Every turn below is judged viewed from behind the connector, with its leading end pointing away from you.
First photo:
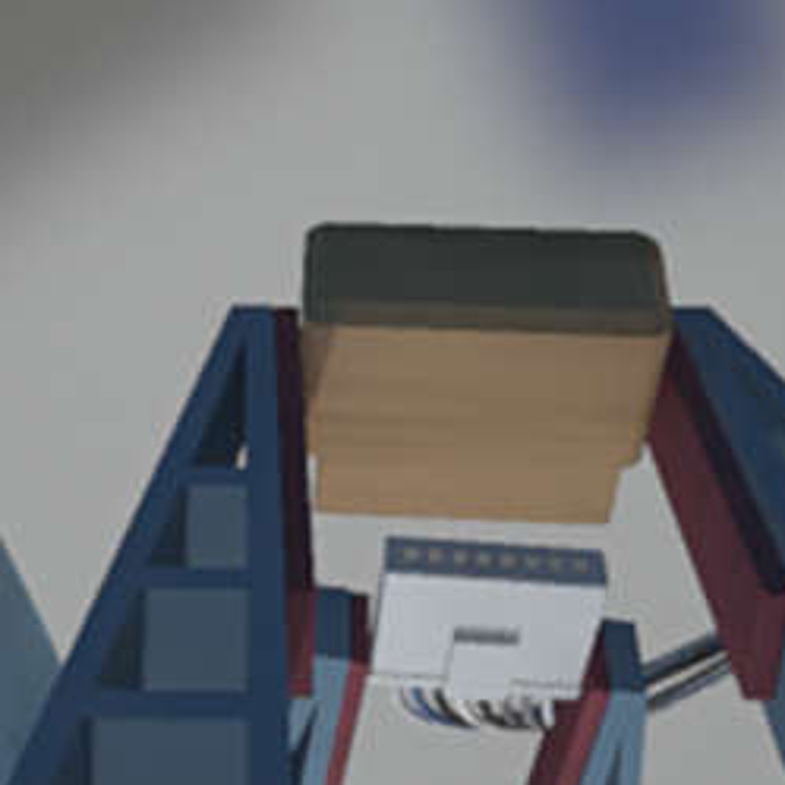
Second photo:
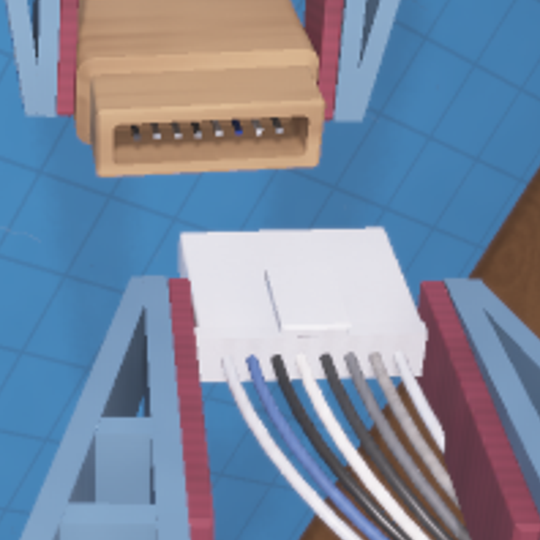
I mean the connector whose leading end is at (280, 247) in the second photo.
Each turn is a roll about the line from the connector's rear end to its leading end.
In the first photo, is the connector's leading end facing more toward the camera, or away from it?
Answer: toward
